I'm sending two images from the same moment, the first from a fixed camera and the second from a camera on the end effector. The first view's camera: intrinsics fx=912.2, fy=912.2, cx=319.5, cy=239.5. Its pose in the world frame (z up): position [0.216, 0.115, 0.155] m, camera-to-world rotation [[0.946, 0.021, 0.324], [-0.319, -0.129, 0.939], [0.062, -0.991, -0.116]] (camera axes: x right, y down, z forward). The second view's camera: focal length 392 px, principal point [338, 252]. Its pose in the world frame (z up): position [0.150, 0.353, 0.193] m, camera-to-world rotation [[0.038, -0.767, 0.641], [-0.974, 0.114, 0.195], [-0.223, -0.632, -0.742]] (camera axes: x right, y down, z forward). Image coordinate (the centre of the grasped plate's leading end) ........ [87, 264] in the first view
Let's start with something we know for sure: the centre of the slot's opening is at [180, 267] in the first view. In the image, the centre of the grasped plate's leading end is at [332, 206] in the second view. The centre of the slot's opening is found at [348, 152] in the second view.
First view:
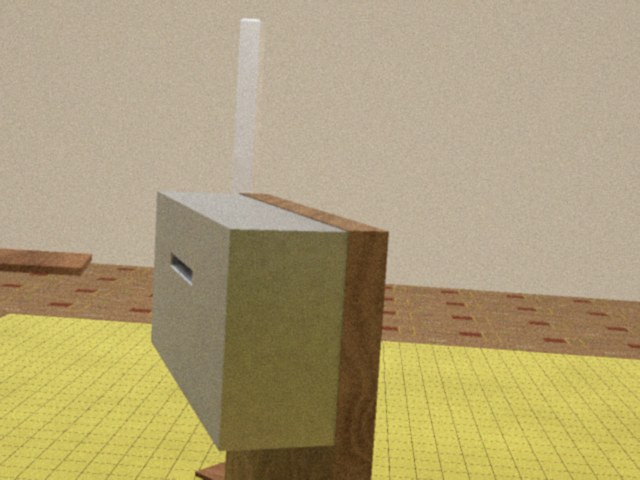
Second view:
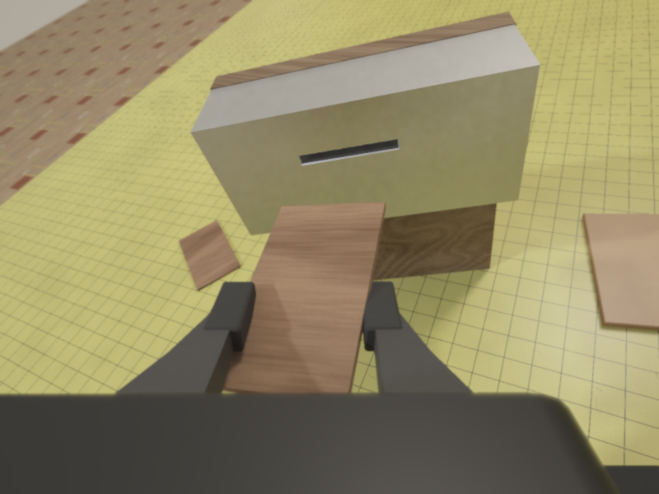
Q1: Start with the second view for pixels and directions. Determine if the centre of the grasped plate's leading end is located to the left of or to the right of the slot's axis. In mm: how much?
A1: left, 4.2 mm

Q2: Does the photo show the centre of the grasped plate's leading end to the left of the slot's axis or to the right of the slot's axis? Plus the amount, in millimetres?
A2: left, 4.2 mm

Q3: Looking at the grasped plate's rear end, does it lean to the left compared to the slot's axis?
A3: yes

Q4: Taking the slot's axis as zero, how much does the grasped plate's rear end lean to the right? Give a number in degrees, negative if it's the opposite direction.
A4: -10

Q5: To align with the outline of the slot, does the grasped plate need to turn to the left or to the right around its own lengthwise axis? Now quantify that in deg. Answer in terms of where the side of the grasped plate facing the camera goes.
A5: right, 1°

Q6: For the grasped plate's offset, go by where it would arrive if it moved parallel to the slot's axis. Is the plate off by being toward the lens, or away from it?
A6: Away from the lens, 1.1 mm.

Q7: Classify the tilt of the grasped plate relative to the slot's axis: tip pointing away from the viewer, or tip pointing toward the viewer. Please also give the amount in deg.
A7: toward, 1°

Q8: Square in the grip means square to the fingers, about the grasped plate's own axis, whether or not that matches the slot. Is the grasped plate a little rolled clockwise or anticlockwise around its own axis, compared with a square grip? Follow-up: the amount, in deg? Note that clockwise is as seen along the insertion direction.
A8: anticlockwise, 14°
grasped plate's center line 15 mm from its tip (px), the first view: [32, 261]
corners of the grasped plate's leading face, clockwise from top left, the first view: [92, 253], [92, 260], [81, 276], [81, 267]
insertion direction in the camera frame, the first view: [0.95, 0.02, 0.32]
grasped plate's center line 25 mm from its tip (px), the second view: [311, 271]
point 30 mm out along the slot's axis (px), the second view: [345, 214]
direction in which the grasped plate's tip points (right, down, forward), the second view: [0.20, -0.76, 0.62]
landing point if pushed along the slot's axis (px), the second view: [335, 154]
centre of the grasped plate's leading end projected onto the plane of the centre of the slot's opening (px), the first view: [178, 265]

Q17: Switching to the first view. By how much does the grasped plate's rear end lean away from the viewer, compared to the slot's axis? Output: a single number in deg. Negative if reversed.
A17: 9

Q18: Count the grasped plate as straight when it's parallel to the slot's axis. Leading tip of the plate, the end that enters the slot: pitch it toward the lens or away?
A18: Away

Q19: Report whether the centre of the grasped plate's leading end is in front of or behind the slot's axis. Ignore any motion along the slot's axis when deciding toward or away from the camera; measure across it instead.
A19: behind

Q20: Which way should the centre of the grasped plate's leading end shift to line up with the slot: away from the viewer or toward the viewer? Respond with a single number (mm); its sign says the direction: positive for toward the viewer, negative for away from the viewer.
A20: 4.3
